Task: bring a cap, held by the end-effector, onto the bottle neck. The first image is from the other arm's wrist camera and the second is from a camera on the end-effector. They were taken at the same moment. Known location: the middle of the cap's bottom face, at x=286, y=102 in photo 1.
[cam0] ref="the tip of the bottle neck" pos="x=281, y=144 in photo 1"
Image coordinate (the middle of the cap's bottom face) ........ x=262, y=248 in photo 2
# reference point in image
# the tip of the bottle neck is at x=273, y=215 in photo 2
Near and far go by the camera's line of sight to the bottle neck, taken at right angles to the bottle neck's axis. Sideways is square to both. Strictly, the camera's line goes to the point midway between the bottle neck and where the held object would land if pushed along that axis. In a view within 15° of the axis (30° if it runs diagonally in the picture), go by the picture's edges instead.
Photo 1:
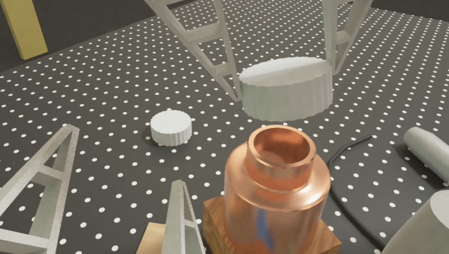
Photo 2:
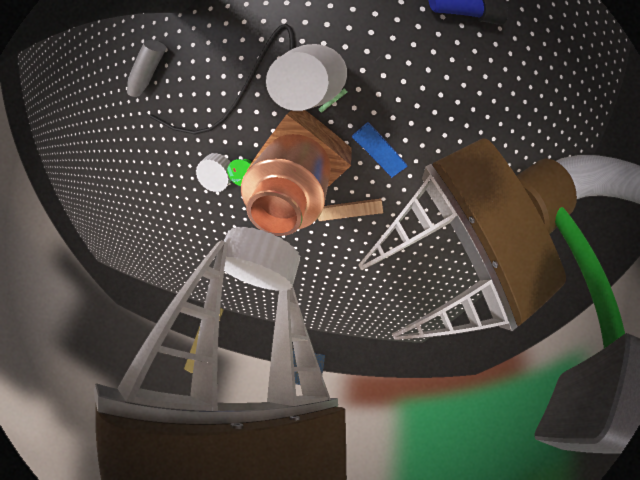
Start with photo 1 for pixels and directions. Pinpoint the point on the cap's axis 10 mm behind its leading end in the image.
x=284, y=83
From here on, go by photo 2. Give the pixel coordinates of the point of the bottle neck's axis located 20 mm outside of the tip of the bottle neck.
x=264, y=236
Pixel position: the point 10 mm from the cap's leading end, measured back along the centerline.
x=257, y=264
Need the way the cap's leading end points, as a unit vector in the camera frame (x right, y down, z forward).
[0.21, -0.85, 0.48]
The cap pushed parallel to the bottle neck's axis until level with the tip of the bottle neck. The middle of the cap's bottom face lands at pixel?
x=276, y=216
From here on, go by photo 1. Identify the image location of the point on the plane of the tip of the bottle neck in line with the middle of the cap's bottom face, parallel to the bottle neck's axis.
x=279, y=145
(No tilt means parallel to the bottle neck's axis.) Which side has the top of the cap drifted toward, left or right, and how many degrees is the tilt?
Left, 13.8°
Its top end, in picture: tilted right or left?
left
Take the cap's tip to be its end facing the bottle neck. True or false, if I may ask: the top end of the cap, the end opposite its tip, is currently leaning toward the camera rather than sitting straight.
False
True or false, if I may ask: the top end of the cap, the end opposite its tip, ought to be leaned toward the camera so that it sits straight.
True
